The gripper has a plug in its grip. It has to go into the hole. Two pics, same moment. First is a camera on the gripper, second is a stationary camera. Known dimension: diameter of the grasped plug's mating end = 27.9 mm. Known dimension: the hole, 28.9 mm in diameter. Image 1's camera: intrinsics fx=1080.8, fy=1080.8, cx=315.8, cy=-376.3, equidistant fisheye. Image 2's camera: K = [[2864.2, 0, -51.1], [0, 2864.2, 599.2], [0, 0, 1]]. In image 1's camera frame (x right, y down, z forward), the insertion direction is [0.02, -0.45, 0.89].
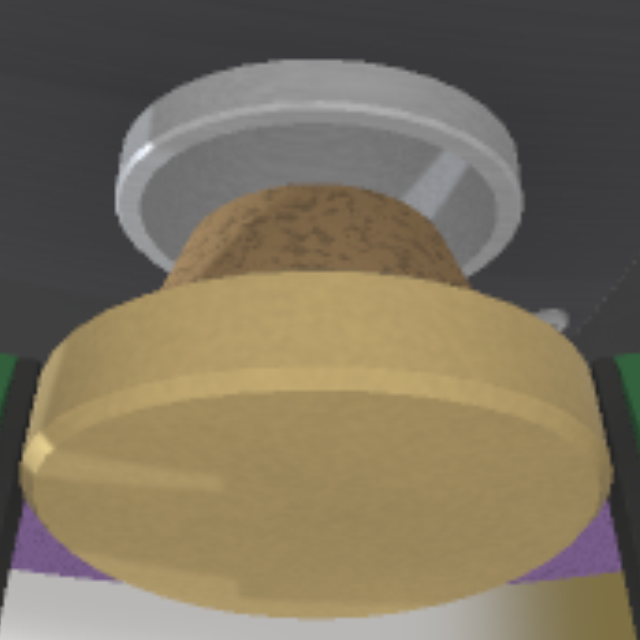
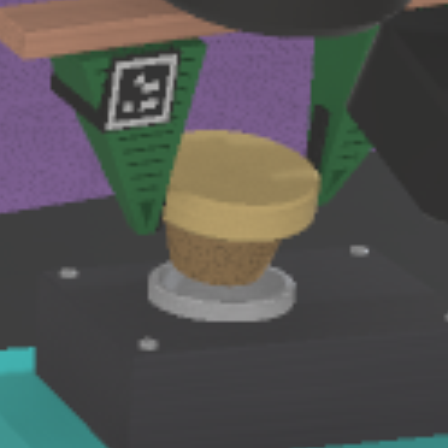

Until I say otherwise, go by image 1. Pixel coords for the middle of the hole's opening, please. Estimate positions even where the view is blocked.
(318, 225)
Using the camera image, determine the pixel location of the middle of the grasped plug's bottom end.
(316, 270)
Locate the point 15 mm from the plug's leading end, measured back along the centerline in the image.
(316, 421)
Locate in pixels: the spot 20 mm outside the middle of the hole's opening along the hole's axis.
(313, 449)
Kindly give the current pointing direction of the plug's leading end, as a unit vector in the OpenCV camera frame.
[0.00, -0.28, 0.96]
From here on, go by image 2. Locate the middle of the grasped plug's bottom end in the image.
(217, 263)
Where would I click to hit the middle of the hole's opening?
(221, 279)
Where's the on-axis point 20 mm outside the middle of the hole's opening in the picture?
(228, 194)
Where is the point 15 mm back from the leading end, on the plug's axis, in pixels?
(227, 204)
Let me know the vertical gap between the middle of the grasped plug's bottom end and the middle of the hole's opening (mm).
3 mm
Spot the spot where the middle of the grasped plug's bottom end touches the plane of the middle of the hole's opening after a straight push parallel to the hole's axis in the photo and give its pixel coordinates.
(216, 276)
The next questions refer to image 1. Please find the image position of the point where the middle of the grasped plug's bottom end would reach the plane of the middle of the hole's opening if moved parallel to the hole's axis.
(316, 240)
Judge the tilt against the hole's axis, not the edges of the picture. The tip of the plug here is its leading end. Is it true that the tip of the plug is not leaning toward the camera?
Yes
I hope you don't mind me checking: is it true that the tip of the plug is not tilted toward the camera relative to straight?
Yes
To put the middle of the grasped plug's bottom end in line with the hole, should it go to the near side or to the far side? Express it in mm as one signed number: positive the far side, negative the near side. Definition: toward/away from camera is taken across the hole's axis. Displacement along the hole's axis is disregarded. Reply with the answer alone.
-2
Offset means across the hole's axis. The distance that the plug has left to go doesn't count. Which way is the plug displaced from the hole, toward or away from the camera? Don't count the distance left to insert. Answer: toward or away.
away
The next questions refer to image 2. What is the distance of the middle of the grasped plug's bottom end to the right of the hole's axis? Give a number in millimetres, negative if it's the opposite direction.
-1
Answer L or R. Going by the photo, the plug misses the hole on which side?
L
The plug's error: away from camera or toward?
Away from the camera.
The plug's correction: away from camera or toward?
Toward the camera.
